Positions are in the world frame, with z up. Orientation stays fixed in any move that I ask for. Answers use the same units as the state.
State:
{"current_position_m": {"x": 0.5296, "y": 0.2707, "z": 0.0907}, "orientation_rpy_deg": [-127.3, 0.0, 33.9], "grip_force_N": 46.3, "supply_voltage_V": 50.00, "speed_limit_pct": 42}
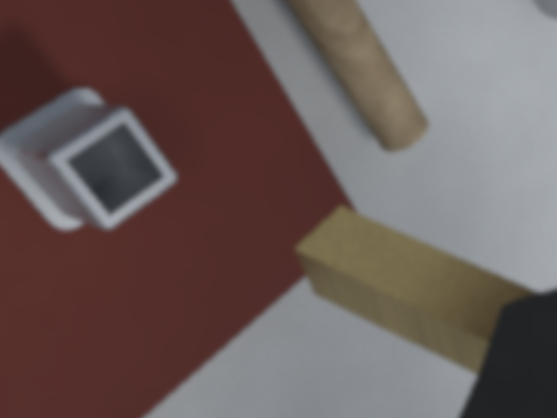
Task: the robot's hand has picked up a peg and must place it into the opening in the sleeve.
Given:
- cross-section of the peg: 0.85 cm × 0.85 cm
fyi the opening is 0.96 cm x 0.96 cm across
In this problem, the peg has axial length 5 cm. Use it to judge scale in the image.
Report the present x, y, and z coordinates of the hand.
{"x": 0.5296, "y": 0.2707, "z": 0.0907}
